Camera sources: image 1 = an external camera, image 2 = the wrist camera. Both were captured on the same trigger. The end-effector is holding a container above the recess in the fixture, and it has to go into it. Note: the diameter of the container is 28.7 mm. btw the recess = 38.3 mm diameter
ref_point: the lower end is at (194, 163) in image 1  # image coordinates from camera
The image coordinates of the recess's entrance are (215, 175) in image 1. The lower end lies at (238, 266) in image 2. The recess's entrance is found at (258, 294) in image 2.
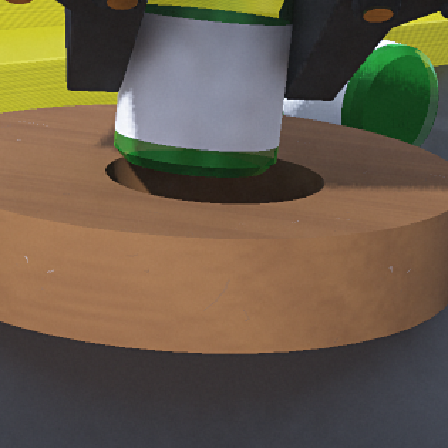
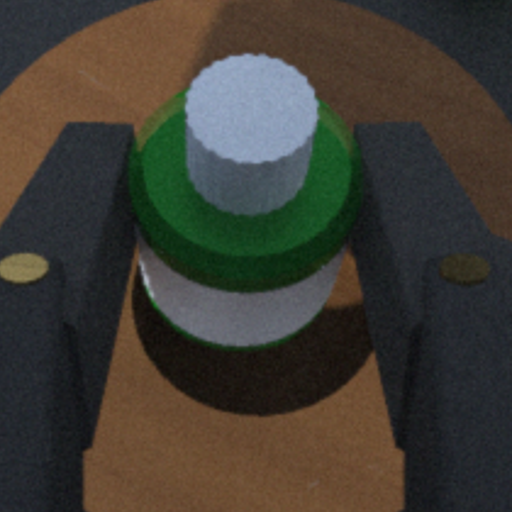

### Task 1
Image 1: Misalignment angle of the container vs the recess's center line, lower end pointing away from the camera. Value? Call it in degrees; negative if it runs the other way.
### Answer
-3.6
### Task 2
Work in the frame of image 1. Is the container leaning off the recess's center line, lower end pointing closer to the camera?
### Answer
yes
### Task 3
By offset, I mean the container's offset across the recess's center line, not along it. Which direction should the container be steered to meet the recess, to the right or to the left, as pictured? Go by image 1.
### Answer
It should be steered to the right.
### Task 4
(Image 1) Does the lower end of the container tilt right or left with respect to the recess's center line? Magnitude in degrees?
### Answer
left, 2.3°
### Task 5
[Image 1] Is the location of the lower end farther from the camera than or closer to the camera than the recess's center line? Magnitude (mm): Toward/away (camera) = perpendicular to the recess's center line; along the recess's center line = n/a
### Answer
farther, 3.5 mm
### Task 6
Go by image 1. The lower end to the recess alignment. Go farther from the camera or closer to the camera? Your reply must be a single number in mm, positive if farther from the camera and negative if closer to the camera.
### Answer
-3.5
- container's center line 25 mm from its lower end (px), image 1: (208, 18)
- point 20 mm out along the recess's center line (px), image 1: (222, 59)
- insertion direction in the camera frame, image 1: [-0.06, 0.93, 0.36]
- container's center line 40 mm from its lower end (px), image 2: (250, 127)
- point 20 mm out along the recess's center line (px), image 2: (259, 247)
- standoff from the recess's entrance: 1.0 mm
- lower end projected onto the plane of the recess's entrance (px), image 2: (238, 269)
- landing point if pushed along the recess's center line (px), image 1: (194, 168)
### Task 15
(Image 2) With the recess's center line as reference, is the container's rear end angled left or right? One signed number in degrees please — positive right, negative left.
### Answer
3.0
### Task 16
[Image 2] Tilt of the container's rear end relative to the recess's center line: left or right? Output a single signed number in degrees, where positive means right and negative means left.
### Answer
3.0
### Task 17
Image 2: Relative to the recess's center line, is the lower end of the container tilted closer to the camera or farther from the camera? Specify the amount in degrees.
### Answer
closer, 3.1°
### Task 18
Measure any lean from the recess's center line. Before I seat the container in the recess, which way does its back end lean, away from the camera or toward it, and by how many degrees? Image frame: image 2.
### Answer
Away from the camera, by 3.1 degrees.
